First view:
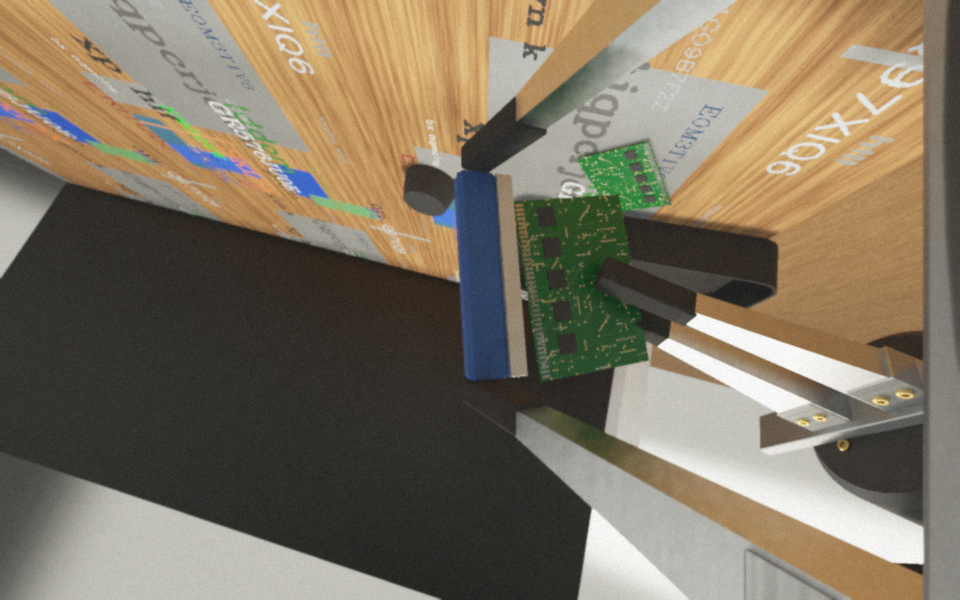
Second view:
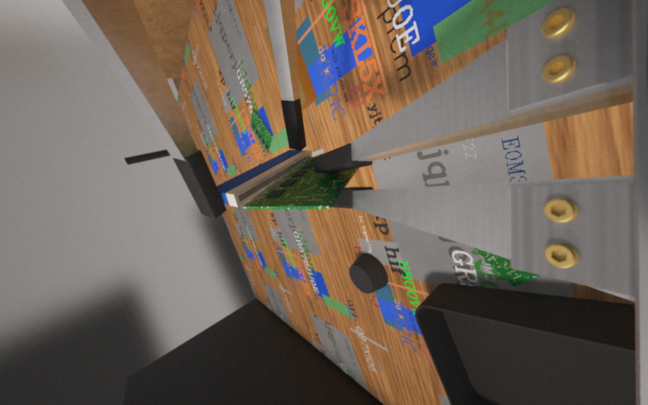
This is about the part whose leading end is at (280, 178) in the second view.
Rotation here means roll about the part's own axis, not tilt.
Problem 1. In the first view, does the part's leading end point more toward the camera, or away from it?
toward

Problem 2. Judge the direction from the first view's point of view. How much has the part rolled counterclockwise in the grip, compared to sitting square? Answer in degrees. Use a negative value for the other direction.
-27
